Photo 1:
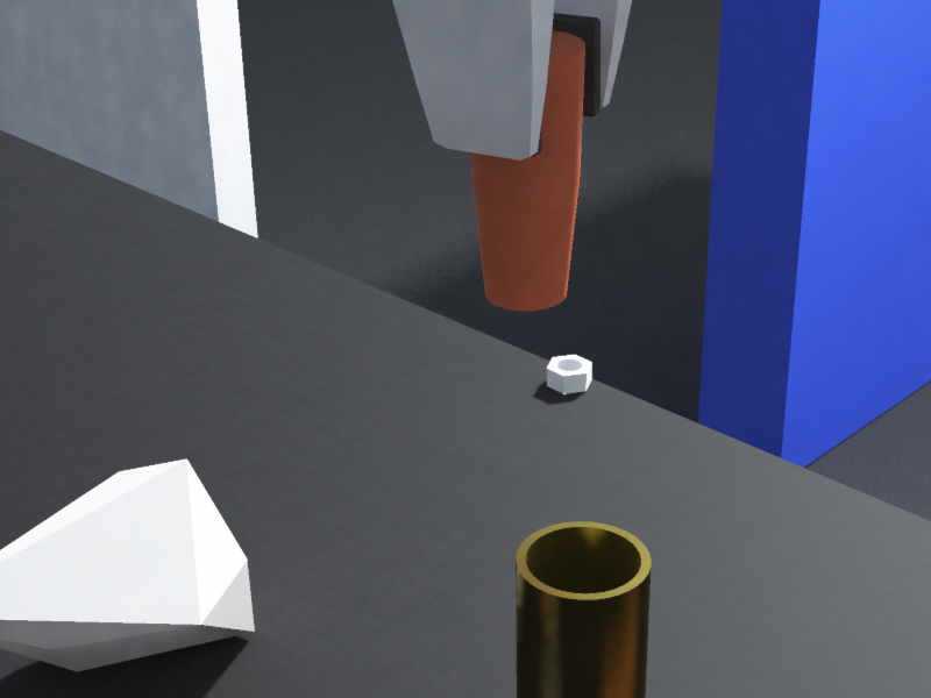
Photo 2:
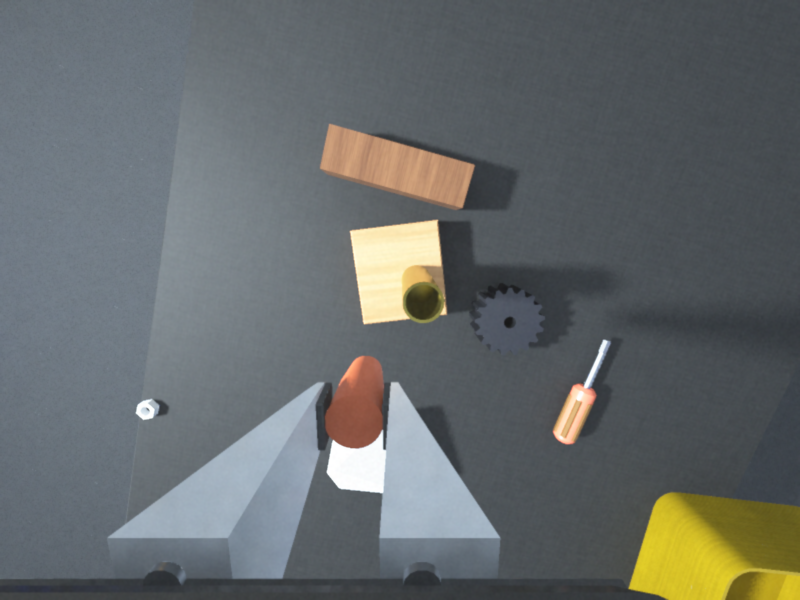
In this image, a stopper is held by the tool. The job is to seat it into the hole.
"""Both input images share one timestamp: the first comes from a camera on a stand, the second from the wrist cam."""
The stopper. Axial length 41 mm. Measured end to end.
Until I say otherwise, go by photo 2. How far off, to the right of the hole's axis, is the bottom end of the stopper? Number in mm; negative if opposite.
-25
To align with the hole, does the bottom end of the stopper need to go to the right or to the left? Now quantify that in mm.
Right, 25 mm
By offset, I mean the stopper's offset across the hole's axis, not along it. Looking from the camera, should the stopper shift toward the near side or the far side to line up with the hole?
Near side
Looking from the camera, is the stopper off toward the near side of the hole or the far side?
Far side
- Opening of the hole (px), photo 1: [583, 559]
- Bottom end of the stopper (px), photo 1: [525, 293]
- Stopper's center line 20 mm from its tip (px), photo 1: [525, 177]
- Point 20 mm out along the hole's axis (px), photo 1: [585, 446]
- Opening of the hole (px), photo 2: [423, 302]
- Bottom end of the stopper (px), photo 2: [366, 370]
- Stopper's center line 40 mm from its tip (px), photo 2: [354, 420]
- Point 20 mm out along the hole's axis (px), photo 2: [426, 311]
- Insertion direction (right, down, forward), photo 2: [0.00, -0.19, 0.98]
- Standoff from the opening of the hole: 29 mm
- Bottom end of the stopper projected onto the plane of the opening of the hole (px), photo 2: [371, 348]
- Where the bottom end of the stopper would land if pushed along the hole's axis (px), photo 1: [526, 445]
